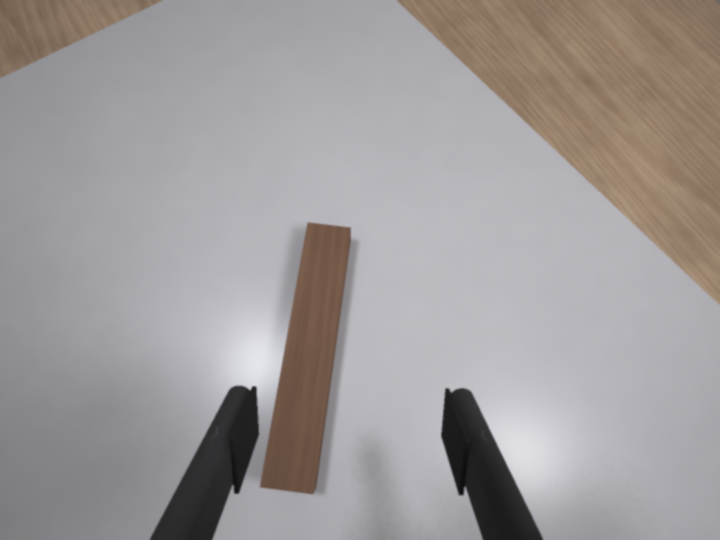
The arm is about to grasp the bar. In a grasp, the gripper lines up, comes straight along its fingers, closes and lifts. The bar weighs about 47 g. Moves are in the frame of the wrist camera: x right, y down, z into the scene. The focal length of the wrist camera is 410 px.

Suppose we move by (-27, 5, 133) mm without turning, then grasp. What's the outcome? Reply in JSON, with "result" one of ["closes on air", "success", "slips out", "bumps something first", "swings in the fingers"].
{"result": "success"}

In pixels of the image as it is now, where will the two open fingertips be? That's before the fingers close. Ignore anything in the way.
(268, 341) and (351, 342)

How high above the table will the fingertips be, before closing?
9 mm
